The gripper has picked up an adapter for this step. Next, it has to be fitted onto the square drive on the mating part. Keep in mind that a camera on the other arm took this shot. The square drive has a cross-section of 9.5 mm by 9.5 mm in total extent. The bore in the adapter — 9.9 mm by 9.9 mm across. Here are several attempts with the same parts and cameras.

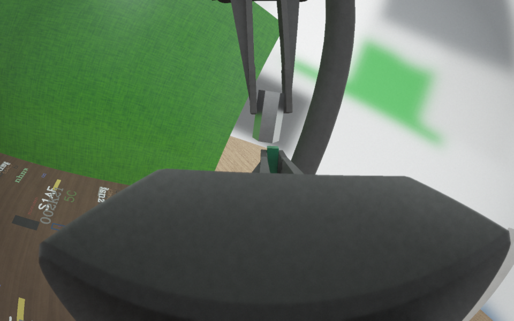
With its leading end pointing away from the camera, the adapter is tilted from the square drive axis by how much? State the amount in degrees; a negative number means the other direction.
5

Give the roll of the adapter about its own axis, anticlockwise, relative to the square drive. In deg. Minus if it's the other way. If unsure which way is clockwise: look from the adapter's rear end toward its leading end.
-1

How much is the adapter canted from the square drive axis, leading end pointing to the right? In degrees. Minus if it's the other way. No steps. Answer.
-6

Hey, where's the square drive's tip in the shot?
(272, 147)

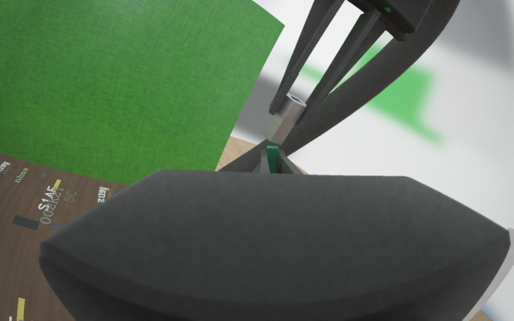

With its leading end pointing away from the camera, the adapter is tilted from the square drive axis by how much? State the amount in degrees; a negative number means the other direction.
17

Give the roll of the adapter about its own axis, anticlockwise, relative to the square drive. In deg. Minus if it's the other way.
19

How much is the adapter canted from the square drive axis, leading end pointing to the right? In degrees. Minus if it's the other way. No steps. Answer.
-26

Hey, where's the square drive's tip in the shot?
(272, 147)

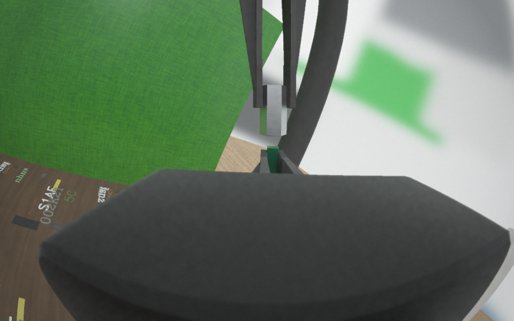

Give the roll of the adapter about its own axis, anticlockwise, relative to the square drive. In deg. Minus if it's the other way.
1

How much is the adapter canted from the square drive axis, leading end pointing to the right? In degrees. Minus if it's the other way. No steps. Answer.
2

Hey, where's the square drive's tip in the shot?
(272, 147)

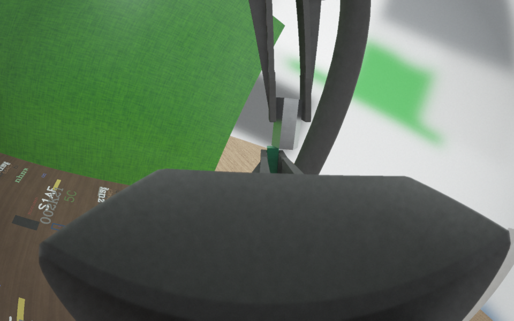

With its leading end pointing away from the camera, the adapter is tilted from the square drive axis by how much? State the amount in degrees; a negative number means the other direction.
1

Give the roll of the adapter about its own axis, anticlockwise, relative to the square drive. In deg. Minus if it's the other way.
0

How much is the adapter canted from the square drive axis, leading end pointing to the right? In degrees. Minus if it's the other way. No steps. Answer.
-3

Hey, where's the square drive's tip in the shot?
(272, 147)

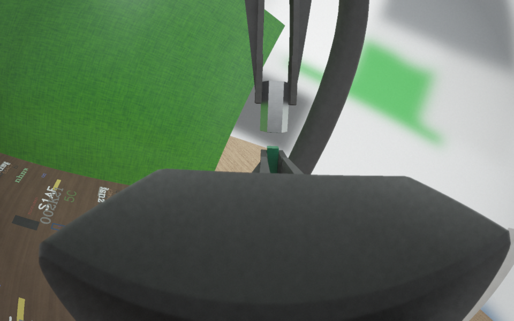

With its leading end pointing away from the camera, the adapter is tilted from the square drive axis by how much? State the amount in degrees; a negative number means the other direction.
0

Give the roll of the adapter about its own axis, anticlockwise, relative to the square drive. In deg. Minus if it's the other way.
0

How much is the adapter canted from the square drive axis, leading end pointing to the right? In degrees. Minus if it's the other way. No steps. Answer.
0

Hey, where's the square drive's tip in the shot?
(272, 147)

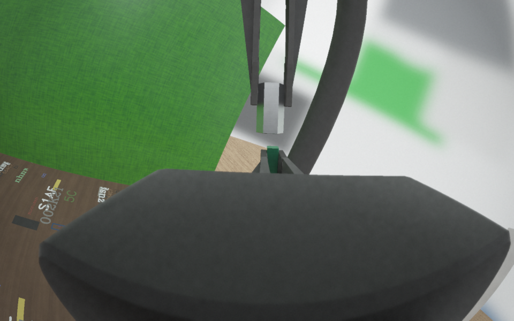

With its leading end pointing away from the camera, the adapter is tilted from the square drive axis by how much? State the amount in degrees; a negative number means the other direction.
-2

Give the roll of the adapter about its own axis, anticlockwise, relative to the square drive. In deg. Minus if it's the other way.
0

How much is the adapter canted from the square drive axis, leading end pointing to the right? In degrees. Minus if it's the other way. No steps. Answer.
1

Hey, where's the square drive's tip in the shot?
(272, 147)

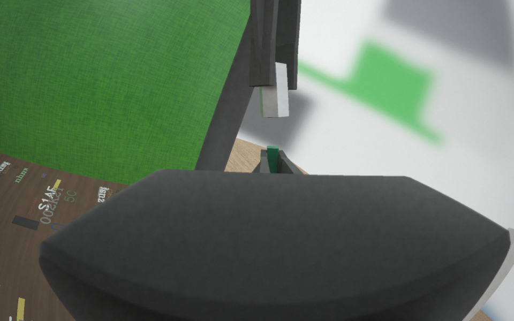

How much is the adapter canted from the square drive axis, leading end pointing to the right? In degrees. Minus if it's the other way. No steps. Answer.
5

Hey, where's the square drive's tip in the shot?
(272, 147)

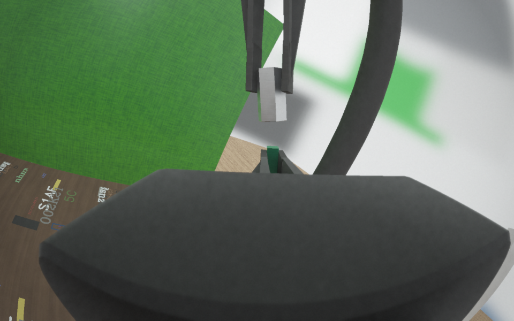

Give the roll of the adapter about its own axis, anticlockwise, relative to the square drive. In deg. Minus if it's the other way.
-18

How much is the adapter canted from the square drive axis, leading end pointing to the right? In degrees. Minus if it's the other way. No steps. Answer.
5

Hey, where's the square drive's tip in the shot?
(272, 147)
